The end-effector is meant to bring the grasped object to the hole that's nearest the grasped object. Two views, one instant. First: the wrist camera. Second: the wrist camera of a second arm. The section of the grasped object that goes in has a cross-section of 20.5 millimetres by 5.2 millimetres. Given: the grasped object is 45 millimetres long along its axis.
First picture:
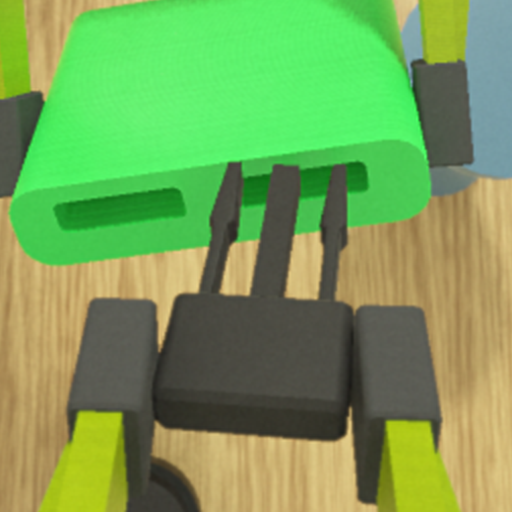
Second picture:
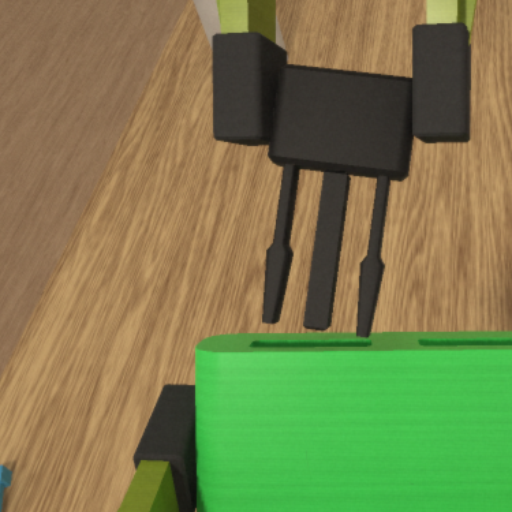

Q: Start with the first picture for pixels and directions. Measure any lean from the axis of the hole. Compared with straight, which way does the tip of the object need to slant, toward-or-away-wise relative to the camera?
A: Away from the camera

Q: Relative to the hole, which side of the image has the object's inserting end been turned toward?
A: Right

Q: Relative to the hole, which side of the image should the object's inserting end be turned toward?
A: Left

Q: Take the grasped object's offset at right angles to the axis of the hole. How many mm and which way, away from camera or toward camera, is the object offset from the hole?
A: 5 mm toward the camera.

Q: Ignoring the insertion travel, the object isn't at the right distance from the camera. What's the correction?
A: Move it farther from the camera.

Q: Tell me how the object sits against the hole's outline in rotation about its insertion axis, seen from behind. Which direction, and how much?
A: Clockwise, 7 degrees

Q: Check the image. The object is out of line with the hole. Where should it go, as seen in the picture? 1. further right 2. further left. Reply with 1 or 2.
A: 1

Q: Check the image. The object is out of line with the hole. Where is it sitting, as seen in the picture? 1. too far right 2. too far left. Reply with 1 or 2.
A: 2

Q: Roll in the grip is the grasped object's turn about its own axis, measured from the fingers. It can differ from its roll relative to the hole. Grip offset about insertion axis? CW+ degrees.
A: -5°

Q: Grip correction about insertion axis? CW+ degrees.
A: +5°
